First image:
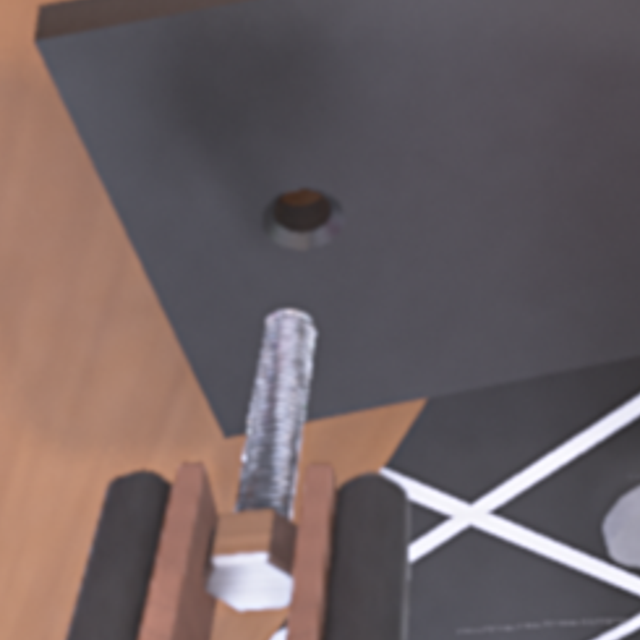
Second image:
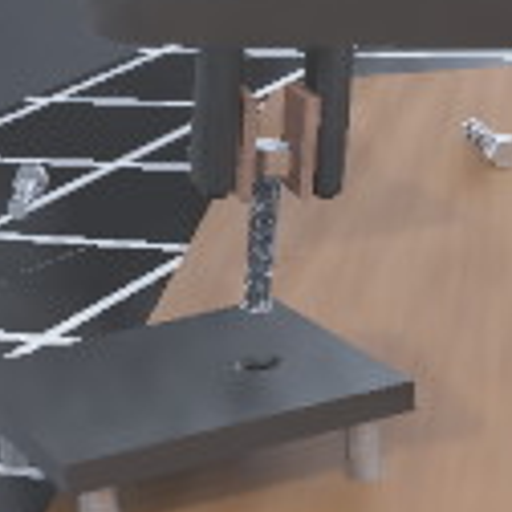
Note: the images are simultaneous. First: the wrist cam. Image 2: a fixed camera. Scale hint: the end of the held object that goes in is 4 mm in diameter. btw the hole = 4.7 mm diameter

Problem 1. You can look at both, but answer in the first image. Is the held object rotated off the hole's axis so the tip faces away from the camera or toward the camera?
away
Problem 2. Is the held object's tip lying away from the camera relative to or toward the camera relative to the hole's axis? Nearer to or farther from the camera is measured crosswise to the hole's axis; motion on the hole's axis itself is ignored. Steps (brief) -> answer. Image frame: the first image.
The first image: tip at [290, 326], hole at [303, 219]
The second image: tip at [256, 310], hole at [259, 362]
Let g be the gap along the axis, d the offset away from the first image's camera, and s the offset to the right in the first image
s ≈ -1.8 mm
In the first image it looks 8.3 mm out along the axis: 0.68 g + 0.73 d + 0.01 s = 8.3
In the second image it looks 7.3 mm out along the axis: 0.95 g + 0.32 d - 0.07 s = 7.3
Solving: g = 5.4 mm, d = 6.4 mm
Final answer: away
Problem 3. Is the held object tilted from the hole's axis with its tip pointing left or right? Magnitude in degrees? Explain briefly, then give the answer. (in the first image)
Tip at [290, 326]
20 mm back along its center line: [258, 539]
If it were straight, that would be at [310, 544]
The difference has a component of 50.5 px left
At about 14.97 px/mm, that's 50.5 / 14.97 = 3.4 mm
Its back end leans asin(3.4 / 20) = 10° that way, so its tip points right
Final answer: right, 10 deg
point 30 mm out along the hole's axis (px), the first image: [339, 551]
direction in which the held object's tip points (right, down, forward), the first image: [0.00, -0.72, 0.70]
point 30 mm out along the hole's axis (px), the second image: [236, 149]
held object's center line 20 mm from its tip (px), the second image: [267, 170]
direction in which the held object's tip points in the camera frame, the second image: [-0.07, 0.94, 0.32]
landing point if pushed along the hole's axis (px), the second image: [259, 347]
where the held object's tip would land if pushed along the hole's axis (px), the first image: [286, 277]
